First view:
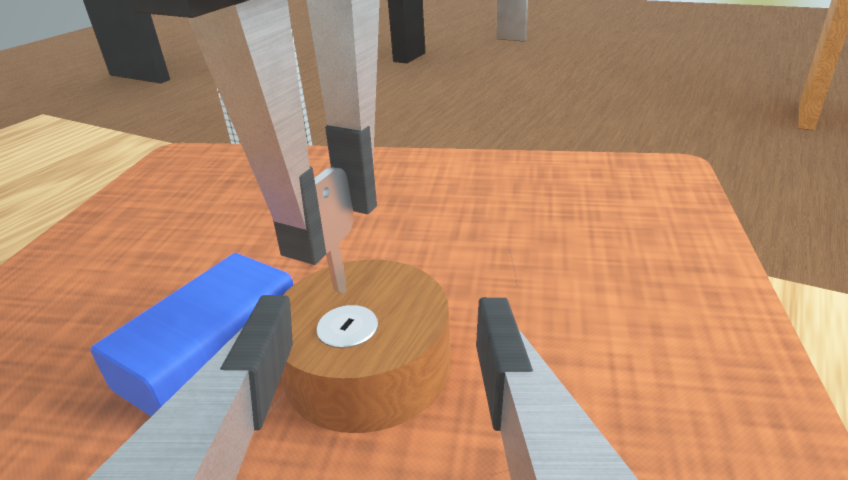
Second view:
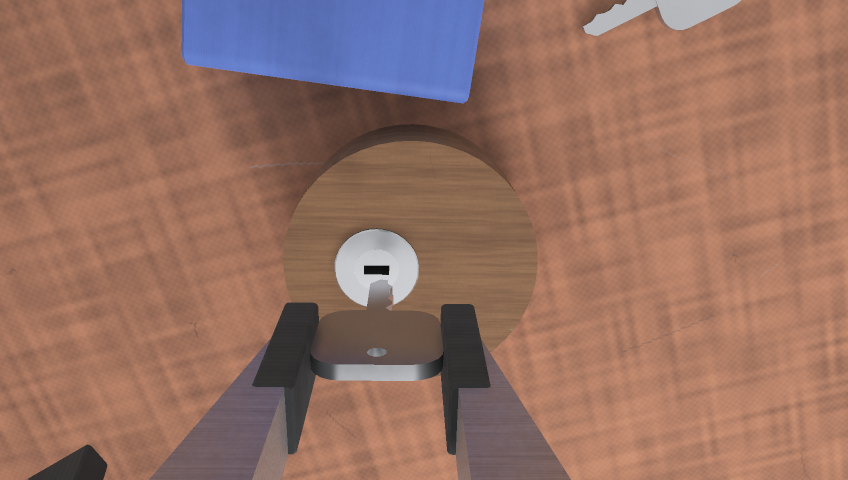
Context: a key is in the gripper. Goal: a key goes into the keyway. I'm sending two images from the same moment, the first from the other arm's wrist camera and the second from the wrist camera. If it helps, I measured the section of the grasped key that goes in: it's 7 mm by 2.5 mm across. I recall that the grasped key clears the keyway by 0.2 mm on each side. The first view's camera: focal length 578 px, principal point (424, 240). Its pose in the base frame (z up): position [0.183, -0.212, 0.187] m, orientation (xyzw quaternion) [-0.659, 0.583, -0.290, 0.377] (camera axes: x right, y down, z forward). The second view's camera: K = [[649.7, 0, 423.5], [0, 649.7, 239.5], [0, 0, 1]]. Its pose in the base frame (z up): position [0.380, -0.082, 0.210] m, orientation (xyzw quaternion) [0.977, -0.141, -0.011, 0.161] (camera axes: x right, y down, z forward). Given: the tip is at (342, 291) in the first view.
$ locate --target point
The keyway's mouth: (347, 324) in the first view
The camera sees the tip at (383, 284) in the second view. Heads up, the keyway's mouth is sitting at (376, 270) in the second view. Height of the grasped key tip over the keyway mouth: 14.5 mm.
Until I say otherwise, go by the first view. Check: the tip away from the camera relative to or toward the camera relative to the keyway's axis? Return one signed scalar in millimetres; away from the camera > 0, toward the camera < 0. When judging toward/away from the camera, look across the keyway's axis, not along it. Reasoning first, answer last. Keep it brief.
The first view: tip at (342, 291), keyway at (347, 324)
The second view: tip at (383, 284), keyway at (376, 270)
Let g be the gap along the axis, d the offset away from the first view's camera, and s the offset to the right in the first view
s ≈ 0.4 mm
In the first view it looks 13.0 mm out along the axis: 0.76 g + 0.65 d = 13.0
In the second view it looks 3.5 mm out along the axis: 0.36 g - 0.66 d + 0.65 s = 3.5
Solving: g = 14.5 mm, d = 3.0 mm
Final answer: 3.0

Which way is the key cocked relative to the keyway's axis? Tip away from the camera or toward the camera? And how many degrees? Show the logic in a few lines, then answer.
Tip at (342, 291)
30 mm back along its center line: (329, 226)
If it were straight, that would be at (331, 227)
The difference has a component of 1.0 px away from the camera
At about 1.4 px/mm, that's 1.0 / 1.4 = 0.7 mm
Its rear end leans asin(0.7 / 30) = 1° that way, so its tip points toward the camera
Final answer: toward, 1 deg

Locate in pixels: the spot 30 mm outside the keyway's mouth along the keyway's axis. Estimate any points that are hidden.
(336, 264)

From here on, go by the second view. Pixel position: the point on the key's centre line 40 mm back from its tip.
(377, 350)

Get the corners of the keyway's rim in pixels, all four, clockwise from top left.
(364, 265), (389, 265), (389, 274), (364, 274)

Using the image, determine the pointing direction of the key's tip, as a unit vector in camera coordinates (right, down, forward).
[-0.03, -0.29, 0.96]

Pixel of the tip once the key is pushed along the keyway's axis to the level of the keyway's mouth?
(385, 265)

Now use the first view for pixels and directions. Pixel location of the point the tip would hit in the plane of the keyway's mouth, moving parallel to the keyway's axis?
(347, 319)
